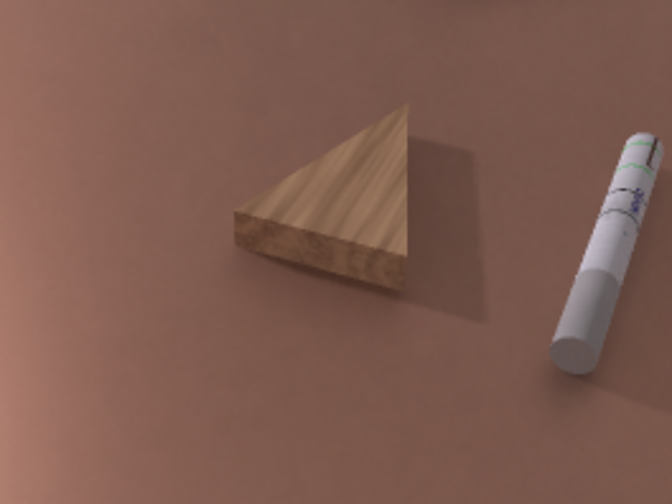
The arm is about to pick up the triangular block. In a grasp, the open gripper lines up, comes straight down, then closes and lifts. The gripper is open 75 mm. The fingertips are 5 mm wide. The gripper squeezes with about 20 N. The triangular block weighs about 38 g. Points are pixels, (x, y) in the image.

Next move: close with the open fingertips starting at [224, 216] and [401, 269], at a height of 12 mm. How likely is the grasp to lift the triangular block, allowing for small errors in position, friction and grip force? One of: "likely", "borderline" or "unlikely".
borderline
